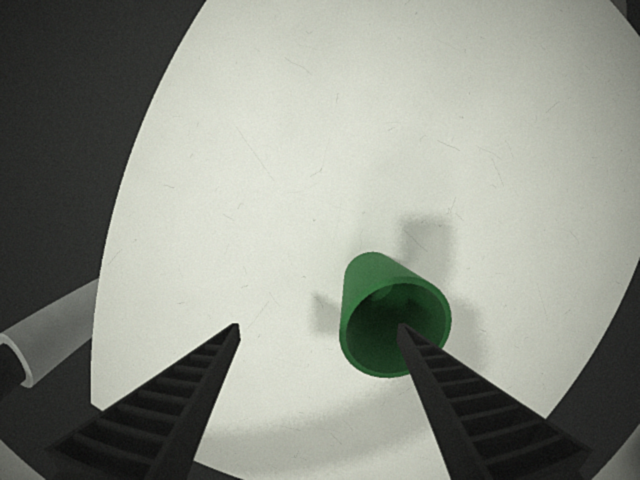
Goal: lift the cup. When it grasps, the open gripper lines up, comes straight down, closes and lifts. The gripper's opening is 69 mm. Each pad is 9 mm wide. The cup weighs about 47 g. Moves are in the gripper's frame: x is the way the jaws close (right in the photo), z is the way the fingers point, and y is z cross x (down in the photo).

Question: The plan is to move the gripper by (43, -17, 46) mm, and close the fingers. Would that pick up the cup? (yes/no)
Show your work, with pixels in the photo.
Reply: Open fingertips: (334, 265) and (449, 263)
Their height above the table: 62 mm
Way in: clear.
The fingers overlap it by 25 mm from their tips.
They meet a corner or a slope.
That's too steep for friction to hold.
Answer: no
